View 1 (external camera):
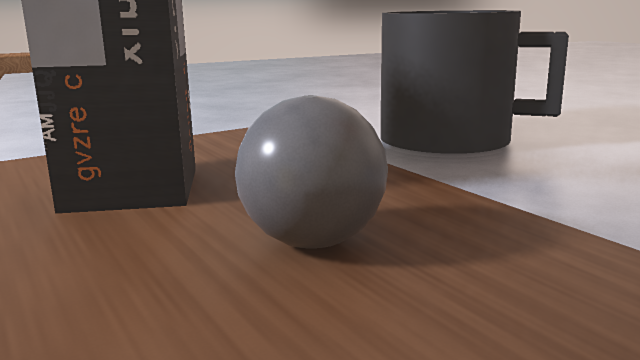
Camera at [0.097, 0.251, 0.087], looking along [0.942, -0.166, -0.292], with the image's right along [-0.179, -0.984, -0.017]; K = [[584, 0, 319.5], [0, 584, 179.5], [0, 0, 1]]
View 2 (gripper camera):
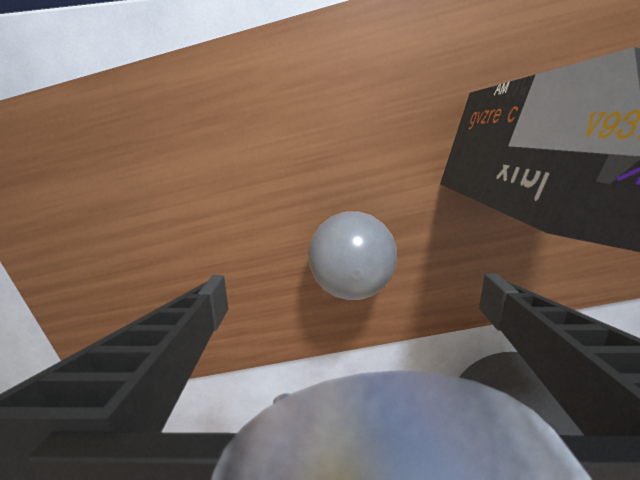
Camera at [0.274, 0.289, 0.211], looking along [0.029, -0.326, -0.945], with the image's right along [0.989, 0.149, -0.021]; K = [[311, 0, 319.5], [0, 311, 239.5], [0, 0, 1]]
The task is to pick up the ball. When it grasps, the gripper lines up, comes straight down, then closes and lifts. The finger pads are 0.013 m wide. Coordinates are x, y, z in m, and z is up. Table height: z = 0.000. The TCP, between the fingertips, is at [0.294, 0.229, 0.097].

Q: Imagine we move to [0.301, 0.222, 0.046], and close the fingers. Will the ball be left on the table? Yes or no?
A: Yes

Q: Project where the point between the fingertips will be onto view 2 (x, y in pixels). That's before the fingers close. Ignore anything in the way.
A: [355, 261]

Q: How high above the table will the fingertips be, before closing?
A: 0.046 m

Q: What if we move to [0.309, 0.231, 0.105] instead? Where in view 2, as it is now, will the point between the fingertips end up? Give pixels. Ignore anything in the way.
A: [392, 304]

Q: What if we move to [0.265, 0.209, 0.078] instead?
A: [282, 300]

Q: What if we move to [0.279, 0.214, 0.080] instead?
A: [312, 298]

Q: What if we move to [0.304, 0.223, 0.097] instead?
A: [374, 308]

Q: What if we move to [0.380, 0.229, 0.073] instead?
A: [521, 293]

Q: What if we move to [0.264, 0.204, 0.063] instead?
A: [284, 295]

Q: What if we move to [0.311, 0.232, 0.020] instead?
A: [370, 234]

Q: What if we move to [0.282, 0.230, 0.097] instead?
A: [324, 286]
